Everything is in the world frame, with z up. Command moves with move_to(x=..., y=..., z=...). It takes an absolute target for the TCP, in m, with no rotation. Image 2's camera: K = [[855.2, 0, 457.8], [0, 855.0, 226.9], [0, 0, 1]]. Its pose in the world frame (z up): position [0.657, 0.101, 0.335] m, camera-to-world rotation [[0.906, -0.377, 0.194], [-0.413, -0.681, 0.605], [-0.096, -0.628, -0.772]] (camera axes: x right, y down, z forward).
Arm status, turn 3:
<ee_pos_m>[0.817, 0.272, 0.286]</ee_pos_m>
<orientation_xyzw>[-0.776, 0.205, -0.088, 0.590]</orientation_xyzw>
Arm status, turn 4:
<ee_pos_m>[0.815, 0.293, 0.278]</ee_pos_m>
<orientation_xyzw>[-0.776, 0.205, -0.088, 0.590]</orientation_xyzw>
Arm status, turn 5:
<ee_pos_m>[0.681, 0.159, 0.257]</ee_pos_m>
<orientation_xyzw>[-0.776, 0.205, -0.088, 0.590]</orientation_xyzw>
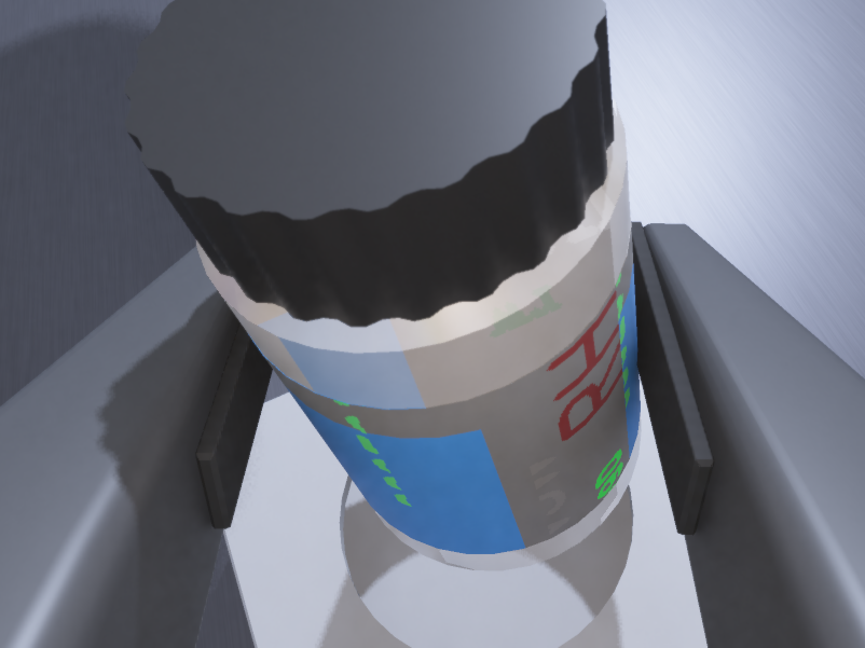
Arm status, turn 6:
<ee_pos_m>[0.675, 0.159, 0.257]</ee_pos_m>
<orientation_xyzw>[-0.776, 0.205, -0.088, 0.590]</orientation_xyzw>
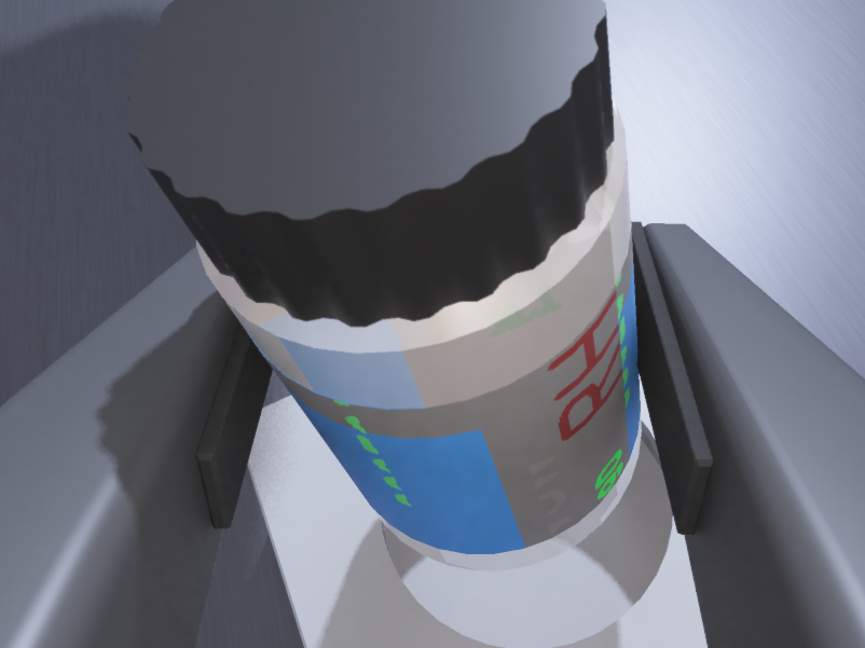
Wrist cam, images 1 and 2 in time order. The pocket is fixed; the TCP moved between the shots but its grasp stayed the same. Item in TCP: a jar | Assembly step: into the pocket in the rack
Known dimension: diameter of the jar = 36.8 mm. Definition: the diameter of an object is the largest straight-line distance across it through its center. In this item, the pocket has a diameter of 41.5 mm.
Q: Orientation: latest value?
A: [-0.776, 0.205, -0.088, 0.590]

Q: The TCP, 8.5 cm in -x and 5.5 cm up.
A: move_to(x=0.590, y=0.159, z=0.312)

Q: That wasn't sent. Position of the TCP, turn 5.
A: [0.681, 0.159, 0.257]
